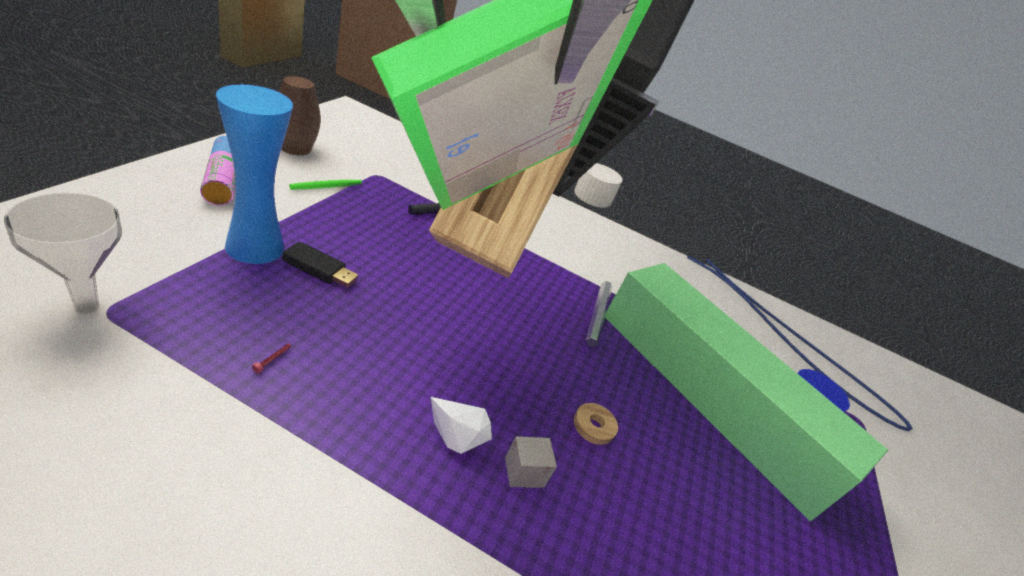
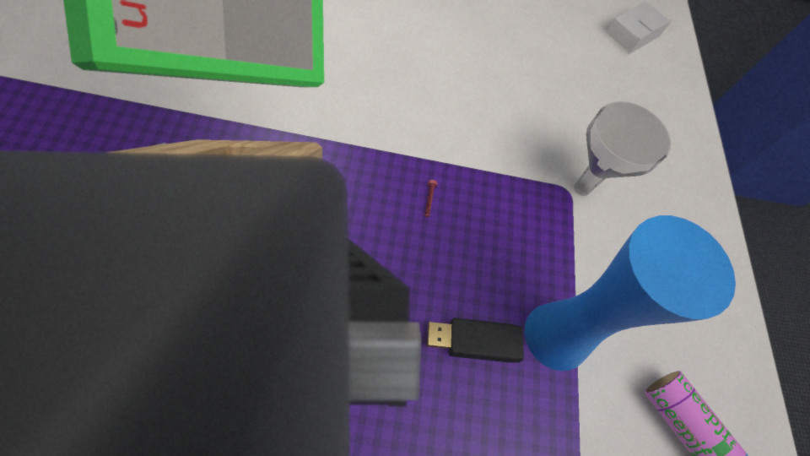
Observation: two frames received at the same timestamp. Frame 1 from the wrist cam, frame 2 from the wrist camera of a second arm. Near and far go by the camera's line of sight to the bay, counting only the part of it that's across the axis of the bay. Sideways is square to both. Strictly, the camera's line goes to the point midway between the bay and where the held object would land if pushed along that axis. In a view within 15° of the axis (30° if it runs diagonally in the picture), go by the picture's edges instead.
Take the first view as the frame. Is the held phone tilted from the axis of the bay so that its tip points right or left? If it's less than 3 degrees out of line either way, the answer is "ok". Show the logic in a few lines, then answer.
Tip at x=505, y=168
50 mm back along its center line: x=509, y=129
If it were straight, that would be at x=509, y=129
The difference has a component of 0.0 px left
At about 2.73 px/mm, that's 0.0 / 2.73 = 0.0 mm
Its back end leans asin(0.0 / 50) = 0° that way
So: ok
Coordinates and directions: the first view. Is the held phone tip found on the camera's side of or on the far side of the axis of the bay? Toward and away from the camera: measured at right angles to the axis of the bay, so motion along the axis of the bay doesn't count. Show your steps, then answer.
The first view: tip at x=505, y=168, bay at x=518, y=151
The second view: tip at x=222, y=80, bay at x=206, y=152
Let g be the gap along the axis, d the offset away from the first view's camera, and s the offset to the right in the first view
s ≈ -5.0 mm
In the first view it looks -8.2 mm out along the axis: 0.31 g + 0.95 d + 0.03 s = -8.2
In the second view it looks 19.7 mm out along the axis: 1.0 g - 0.08 d = 19.7
Solving: g = 18.5 mm, d = -14.5 mm
So: Camera's side
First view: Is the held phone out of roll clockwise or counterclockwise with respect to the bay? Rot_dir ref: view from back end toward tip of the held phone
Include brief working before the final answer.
Across its tip, its midline runs from x=440, y=199 to x=569, y=136
Matched to the bay, that would run from x=472, y=231 to x=538, y=105
So it's rolled about 36° clockwise
So: Clockwise
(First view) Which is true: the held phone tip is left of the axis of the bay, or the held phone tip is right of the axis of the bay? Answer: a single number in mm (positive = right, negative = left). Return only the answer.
-5.0
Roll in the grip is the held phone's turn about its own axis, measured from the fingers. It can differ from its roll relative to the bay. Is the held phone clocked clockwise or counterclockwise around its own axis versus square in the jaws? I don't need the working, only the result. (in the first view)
Counterclockwise
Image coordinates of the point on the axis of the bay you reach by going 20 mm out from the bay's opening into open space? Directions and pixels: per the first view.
x=521, y=138
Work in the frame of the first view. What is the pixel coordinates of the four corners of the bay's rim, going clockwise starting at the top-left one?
x=539, y=81, x=564, y=94, x=497, y=223, x=471, y=210
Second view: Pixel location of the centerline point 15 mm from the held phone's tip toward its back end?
x=219, y=21
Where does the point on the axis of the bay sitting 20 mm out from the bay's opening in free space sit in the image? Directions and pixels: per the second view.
x=200, y=69
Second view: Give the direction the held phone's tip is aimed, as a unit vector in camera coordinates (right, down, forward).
[-0.02, 0.97, 0.23]
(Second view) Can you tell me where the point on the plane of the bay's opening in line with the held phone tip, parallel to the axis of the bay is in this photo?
x=227, y=148
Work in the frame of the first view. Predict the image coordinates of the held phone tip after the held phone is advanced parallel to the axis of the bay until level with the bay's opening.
x=504, y=178
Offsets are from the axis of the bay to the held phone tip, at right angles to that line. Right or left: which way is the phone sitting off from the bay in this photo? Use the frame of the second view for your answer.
right
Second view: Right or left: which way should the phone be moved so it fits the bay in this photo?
left
